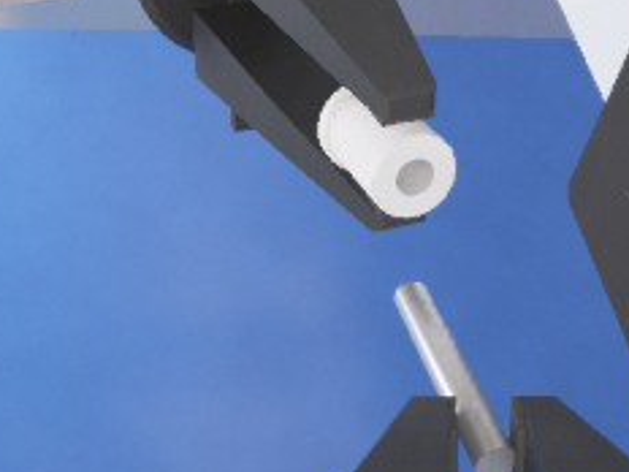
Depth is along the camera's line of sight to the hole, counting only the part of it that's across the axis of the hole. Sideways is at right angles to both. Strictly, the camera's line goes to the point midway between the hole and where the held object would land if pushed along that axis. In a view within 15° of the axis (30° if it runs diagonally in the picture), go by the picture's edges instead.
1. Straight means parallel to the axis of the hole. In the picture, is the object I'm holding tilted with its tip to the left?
No

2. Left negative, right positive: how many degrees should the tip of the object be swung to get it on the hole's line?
-5.9°

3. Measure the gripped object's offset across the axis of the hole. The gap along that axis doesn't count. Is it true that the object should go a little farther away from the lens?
No

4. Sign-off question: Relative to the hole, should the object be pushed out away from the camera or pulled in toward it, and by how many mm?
In toward the camera, 24.2 mm

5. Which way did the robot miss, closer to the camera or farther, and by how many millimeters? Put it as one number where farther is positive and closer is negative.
+24.2 mm

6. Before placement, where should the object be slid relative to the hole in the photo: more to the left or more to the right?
It should be slid more to the right.

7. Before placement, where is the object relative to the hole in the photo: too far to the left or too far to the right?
It's too far to the left.

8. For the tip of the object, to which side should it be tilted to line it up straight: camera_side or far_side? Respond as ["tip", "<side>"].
["tip", "camera_side"]
